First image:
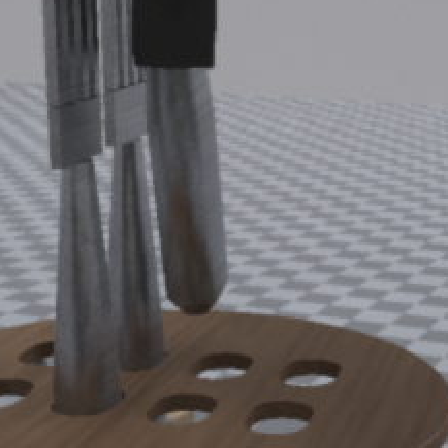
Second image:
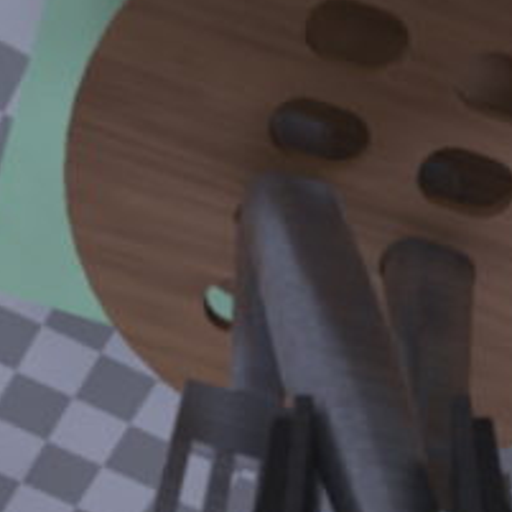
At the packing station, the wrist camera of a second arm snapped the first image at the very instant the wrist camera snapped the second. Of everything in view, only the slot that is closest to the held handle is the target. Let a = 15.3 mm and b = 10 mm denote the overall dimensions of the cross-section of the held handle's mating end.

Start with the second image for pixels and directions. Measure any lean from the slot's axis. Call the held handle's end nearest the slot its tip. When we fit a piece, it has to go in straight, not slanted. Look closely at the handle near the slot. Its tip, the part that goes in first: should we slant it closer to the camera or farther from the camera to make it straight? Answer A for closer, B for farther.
B
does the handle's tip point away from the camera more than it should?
no
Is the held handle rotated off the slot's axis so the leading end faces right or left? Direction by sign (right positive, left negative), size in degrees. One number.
-14.9
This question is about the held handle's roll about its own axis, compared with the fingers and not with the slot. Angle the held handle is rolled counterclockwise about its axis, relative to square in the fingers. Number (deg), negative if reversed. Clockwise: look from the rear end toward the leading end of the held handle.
-28.3
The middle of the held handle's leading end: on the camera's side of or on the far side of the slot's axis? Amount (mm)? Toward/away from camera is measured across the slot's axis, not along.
4.3 mm to the far side
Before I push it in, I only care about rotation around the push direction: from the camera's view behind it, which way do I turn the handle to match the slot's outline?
Counterclockwise
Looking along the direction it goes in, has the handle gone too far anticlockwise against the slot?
No
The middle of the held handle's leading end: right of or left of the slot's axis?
left
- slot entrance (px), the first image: [221, 365]
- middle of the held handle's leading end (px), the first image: [199, 303]
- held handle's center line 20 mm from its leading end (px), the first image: [190, 211]
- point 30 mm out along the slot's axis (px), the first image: [219, 213]
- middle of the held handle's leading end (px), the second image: [287, 190]
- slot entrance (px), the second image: [319, 134]
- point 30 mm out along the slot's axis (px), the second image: [307, 235]
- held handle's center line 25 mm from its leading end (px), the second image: [320, 297]
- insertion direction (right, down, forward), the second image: [0.00, -0.35, 0.94]
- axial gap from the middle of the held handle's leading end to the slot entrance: 11.4 mm
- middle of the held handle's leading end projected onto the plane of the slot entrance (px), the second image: [293, 155]
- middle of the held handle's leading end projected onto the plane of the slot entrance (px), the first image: [200, 359]
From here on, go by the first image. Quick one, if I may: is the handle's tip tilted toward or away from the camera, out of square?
Away
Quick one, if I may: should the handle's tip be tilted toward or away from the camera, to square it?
Toward
